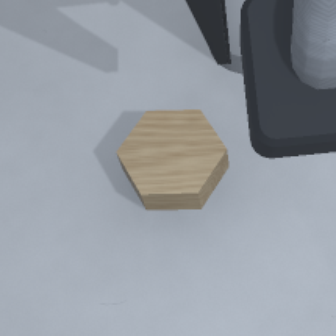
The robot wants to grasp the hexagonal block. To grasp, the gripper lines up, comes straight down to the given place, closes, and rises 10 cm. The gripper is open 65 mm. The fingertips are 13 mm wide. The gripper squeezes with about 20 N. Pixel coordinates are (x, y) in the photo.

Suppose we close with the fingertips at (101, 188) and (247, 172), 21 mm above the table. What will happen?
The fingers miss it, and close on air.
